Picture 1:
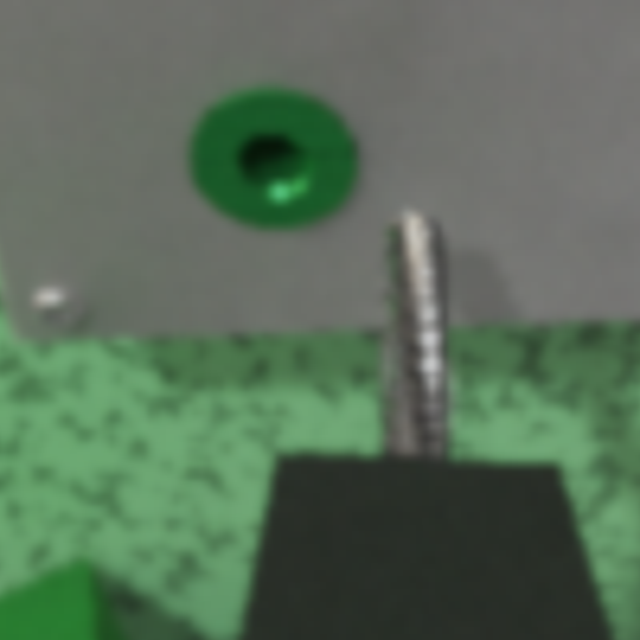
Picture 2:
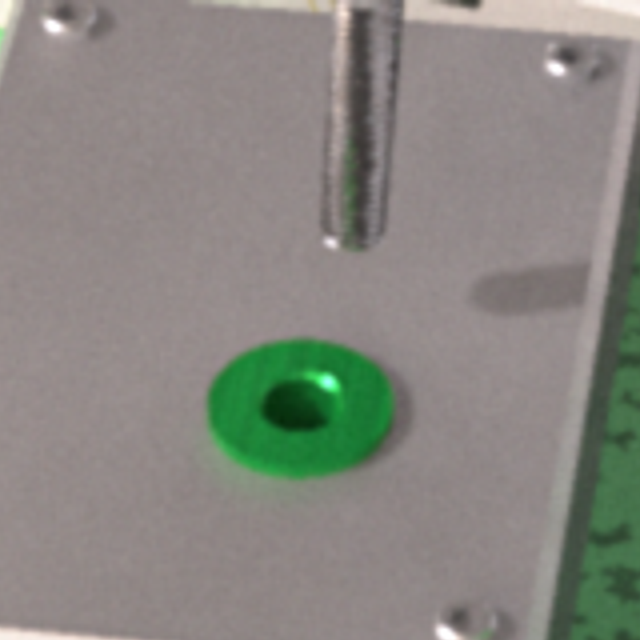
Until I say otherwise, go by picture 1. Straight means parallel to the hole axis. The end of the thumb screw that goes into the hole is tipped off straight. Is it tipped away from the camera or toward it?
toward
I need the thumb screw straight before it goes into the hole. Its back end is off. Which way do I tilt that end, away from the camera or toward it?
Toward the camera.
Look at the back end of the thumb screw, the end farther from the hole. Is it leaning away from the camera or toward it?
Away
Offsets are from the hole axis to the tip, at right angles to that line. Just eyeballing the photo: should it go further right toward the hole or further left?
It should go further left.
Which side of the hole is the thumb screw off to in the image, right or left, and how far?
Right, 11.5 mm
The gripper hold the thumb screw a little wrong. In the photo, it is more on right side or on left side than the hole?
Right side
